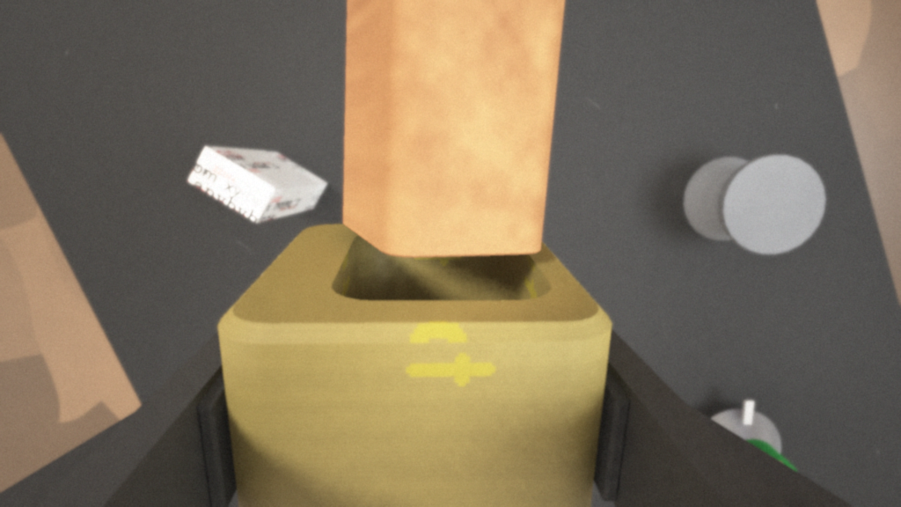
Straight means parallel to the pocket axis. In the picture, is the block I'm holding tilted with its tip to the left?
Yes
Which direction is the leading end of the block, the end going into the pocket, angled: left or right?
left
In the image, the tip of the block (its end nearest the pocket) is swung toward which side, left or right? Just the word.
left
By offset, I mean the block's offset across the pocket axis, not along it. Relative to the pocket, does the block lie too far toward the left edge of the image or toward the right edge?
It lies too far toward the left edge.
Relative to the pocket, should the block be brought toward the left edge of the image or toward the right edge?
It should be brought toward the right edge.
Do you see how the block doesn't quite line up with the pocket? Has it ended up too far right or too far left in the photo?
It's ended up too far left.
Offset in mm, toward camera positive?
-4.4 mm
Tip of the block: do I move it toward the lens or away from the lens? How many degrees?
Away from the lens, 5°
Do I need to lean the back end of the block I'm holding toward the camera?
Yes.
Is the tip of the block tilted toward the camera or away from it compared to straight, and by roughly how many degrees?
Toward the camera, 5°
